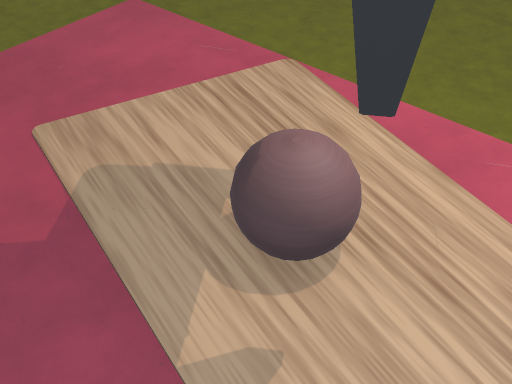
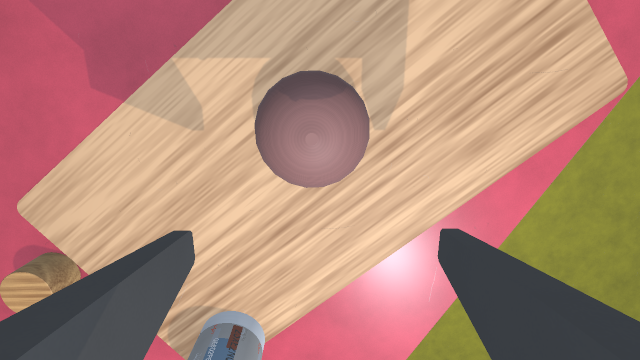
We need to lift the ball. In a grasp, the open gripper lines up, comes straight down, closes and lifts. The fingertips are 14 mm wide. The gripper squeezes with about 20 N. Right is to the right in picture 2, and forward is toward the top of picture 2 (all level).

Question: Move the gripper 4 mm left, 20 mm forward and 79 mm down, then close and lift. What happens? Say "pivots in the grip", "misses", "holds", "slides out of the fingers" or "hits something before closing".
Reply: holds

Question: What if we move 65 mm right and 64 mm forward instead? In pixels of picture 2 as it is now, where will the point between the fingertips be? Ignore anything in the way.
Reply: (500, 78)

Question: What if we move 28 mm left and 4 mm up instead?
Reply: (244, 249)
